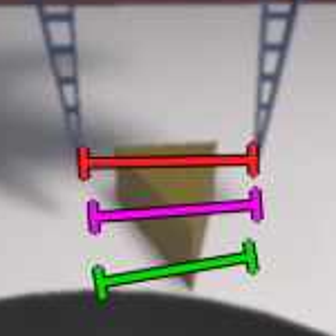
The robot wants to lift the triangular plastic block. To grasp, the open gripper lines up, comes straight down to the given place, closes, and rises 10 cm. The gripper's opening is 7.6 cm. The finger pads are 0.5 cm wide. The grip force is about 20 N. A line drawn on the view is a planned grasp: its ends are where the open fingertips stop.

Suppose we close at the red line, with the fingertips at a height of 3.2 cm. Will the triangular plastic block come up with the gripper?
No.
